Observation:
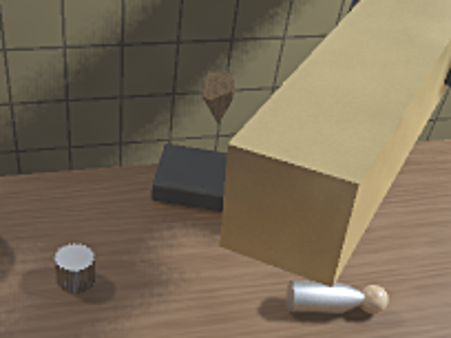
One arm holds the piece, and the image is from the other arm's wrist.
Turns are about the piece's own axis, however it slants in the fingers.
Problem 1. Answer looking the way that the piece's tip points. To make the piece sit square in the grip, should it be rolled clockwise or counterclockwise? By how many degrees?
counterclockwise, 6°
